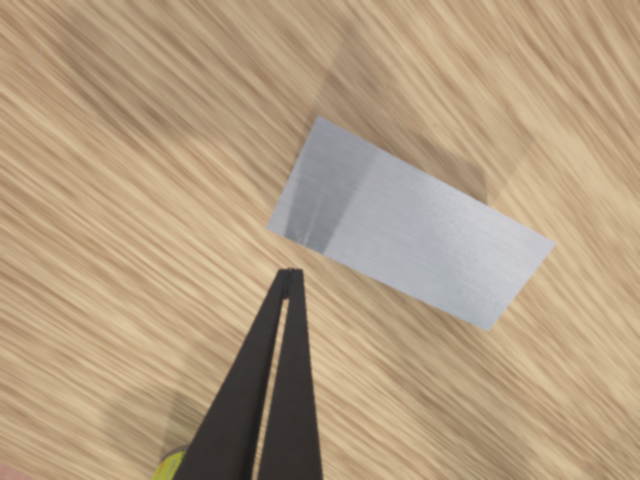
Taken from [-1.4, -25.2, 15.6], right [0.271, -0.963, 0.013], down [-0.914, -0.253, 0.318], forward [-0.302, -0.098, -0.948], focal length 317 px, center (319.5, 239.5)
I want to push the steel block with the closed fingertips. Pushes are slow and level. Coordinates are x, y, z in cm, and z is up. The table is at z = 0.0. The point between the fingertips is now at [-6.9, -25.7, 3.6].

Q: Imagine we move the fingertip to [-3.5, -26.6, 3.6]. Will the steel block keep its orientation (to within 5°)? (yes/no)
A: no
